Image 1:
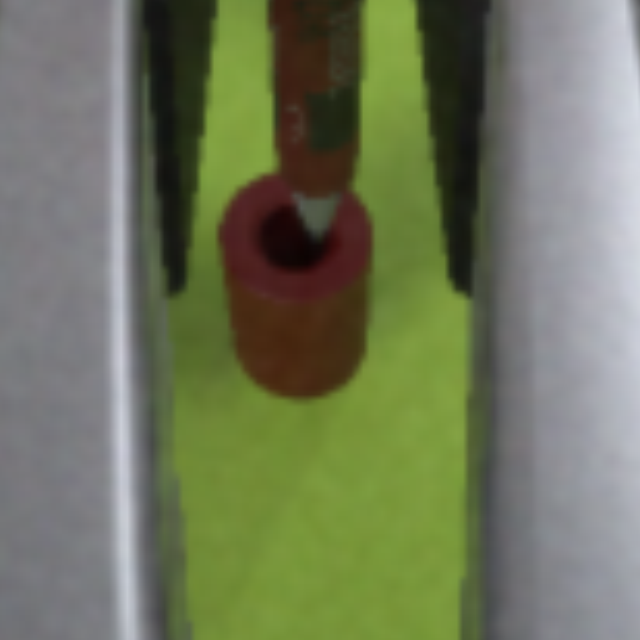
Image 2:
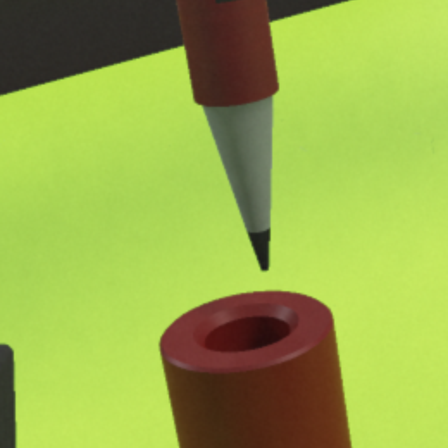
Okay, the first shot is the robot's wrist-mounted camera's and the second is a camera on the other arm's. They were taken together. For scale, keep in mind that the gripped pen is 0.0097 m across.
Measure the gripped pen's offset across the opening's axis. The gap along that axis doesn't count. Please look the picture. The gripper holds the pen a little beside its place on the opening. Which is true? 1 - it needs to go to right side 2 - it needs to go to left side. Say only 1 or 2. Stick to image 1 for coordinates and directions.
2
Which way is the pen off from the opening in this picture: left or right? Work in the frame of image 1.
right
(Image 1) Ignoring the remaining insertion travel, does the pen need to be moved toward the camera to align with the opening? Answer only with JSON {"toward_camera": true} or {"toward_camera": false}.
{"toward_camera": false}
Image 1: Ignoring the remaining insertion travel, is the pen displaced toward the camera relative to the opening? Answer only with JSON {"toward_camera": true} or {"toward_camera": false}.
{"toward_camera": true}
